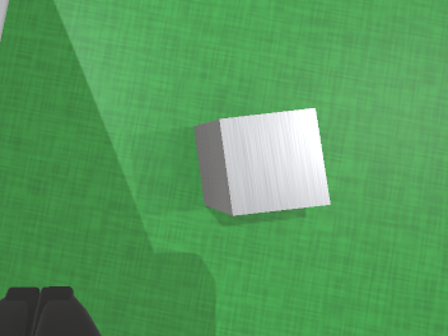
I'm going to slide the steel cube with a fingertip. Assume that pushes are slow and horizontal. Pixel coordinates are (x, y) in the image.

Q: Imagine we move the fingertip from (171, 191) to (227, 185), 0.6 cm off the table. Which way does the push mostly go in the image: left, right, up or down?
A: right

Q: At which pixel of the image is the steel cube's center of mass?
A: (254, 161)

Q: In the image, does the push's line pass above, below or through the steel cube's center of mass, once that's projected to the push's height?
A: Below it

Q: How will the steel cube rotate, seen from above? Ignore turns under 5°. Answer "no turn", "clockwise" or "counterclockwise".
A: counterclockwise
